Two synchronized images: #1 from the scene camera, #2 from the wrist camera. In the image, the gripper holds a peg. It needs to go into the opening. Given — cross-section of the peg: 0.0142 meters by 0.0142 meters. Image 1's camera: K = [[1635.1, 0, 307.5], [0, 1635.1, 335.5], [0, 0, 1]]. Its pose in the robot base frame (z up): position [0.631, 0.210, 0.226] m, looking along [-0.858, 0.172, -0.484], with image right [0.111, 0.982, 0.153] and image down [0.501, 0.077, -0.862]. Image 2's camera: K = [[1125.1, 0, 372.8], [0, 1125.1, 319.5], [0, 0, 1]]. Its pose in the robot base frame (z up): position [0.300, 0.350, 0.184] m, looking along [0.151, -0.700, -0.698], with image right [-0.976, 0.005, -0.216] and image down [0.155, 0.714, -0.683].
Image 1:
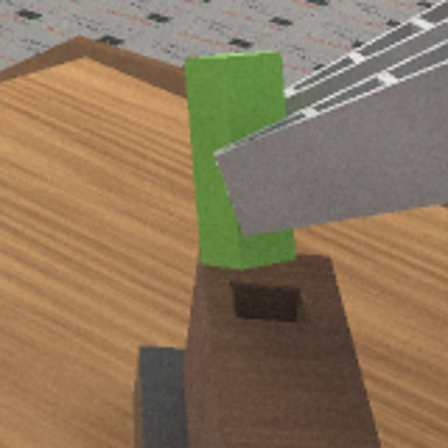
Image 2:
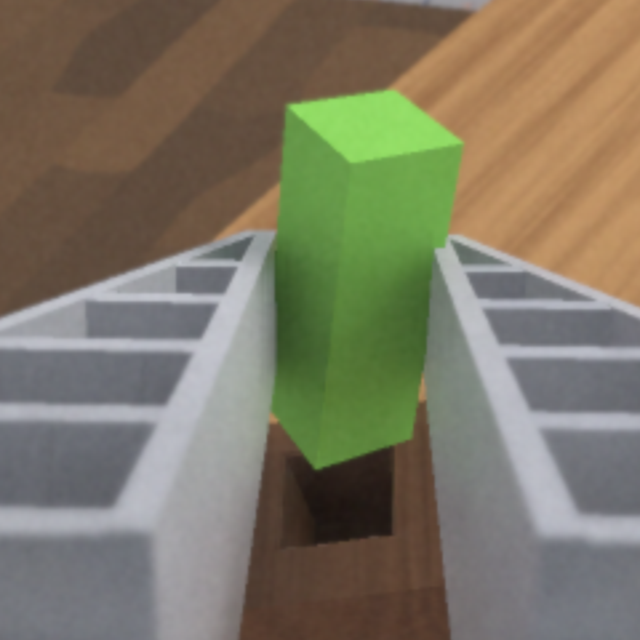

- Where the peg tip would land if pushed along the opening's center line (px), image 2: (350, 456)
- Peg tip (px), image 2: (336, 420)
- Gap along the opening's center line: 8.1 mm

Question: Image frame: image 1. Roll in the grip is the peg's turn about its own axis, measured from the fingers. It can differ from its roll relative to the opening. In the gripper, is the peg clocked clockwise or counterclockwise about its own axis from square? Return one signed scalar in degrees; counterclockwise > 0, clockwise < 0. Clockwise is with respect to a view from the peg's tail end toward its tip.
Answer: 31
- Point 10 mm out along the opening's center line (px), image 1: (276, 260)
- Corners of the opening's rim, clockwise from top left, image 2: (284, 455), (389, 440), (391, 532), (278, 547)
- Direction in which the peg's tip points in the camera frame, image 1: [0.07, 0.98, 0.20]
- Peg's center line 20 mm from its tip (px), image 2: (352, 294)
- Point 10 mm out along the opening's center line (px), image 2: (317, 446)

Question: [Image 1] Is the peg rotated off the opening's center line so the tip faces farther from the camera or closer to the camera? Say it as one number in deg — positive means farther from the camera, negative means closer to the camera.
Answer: -17

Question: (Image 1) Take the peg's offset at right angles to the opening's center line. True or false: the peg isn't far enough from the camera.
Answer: False

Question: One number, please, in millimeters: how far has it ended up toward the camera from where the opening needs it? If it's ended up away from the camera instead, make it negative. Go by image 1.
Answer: -1.1 mm
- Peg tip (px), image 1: (248, 261)
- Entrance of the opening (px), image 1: (270, 302)
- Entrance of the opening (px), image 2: (335, 492)

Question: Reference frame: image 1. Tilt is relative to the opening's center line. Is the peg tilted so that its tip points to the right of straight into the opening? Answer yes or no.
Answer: yes

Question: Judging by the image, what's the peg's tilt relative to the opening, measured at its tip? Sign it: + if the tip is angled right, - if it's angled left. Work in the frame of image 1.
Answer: 13°
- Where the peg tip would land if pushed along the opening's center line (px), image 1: (243, 295)

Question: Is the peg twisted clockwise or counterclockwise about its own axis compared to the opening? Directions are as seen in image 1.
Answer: Counterclockwise

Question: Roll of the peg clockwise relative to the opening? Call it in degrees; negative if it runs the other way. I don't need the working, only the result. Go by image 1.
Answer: -32
